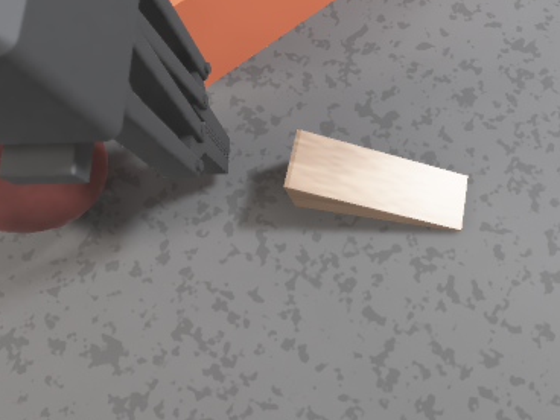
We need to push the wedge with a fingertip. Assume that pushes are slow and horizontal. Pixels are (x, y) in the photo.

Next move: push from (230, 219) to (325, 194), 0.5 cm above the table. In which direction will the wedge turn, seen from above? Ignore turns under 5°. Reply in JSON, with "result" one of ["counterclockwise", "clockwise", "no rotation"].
{"result": "no rotation"}
